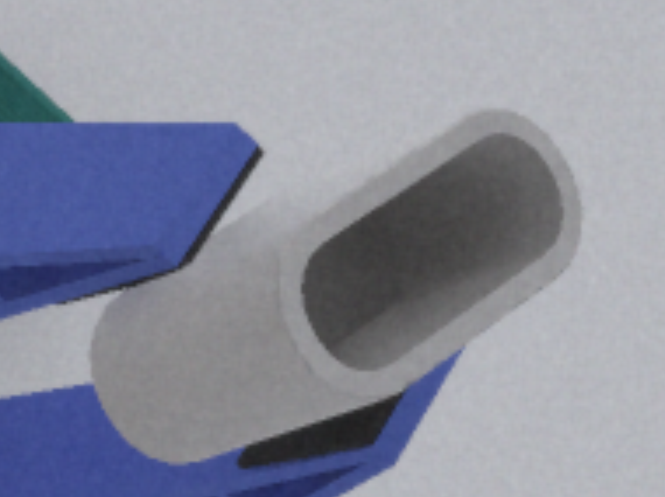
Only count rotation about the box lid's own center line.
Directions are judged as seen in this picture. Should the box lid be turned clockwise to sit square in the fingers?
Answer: No

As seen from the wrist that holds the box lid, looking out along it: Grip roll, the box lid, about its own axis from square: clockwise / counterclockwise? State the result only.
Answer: Counterclockwise

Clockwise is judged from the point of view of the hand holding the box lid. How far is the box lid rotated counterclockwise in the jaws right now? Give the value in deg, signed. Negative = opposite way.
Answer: 22

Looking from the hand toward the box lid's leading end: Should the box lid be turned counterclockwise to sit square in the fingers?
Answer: No
